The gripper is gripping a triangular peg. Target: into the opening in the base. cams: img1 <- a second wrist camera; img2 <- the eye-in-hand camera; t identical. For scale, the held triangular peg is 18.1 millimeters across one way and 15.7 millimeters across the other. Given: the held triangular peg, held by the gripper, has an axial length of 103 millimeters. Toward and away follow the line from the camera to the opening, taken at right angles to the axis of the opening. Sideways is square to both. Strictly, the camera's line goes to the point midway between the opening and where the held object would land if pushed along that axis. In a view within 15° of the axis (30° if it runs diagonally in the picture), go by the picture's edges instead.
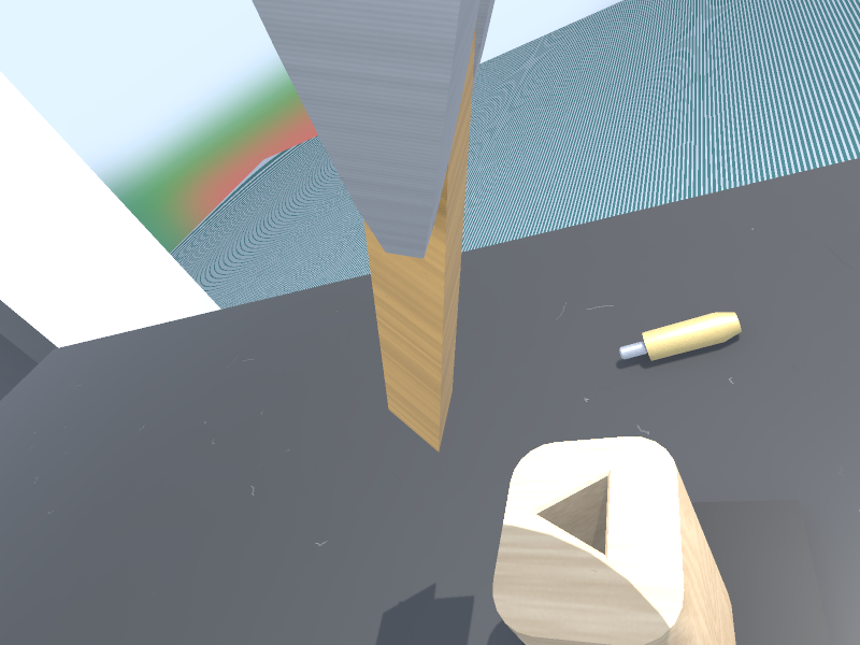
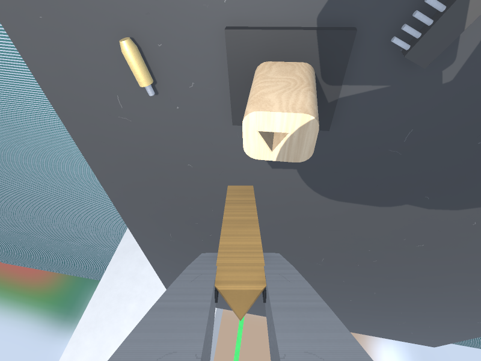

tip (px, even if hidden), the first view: [426, 418]
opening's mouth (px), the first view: [581, 511]
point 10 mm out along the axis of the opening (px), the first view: [565, 486]
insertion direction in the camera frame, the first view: [0.47, 0.71, 0.53]
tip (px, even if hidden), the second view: [240, 191]
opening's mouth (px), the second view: [272, 139]
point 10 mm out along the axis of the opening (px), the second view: [271, 150]
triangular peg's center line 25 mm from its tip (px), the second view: [240, 205]
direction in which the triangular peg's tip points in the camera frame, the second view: [0.00, -0.31, 0.95]
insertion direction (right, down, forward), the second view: [0.16, -0.75, 0.65]
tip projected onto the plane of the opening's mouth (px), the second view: [243, 178]
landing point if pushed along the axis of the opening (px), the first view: [448, 447]

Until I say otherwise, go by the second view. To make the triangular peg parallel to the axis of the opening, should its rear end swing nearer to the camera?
no

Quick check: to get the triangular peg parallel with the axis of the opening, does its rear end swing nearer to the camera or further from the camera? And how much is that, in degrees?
32° further

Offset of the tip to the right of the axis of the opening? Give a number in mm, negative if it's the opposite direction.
-15.8

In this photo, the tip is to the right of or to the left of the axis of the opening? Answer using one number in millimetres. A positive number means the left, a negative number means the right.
+15.8

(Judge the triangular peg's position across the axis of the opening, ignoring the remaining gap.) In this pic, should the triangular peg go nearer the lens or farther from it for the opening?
Nearer

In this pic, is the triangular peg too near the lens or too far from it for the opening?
Too far

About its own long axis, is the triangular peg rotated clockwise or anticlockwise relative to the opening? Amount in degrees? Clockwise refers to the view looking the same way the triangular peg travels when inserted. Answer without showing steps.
0°

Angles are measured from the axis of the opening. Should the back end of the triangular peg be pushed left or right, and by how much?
Left, 6°

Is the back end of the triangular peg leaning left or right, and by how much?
Right, 6°
